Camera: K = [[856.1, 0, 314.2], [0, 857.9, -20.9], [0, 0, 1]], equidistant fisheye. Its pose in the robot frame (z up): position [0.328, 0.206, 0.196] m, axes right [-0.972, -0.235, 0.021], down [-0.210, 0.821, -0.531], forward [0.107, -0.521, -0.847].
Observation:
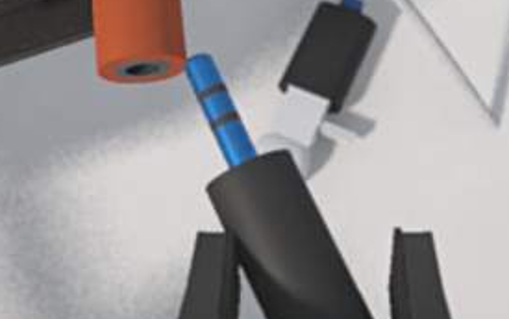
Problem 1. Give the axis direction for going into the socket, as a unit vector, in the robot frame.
[0.38, -0.91, 0.15]
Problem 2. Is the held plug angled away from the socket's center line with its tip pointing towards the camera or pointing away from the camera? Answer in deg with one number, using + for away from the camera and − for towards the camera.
3
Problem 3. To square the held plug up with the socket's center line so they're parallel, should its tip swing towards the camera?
Yes
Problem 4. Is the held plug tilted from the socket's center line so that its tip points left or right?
Left
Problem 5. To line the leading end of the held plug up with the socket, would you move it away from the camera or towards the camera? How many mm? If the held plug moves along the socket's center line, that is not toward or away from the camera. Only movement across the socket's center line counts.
Away, 3.5 mm
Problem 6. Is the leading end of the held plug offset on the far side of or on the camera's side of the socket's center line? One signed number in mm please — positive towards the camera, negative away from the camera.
3.5
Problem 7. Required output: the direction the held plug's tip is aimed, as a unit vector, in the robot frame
[0.64, -0.76, 0.11]
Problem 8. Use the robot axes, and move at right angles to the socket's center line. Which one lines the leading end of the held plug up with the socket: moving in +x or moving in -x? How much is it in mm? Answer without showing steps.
+x, 6.1 mm
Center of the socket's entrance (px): [142, 69]
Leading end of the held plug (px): [196, 58]
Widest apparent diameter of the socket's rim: 36 px
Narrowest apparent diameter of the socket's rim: 11 px
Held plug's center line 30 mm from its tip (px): [313, 307]
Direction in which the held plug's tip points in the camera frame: [-0.44, -0.82, 0.37]
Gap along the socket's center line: 0.5 mm
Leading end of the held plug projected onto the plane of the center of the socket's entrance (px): [195, 54]
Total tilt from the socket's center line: 17 degrees
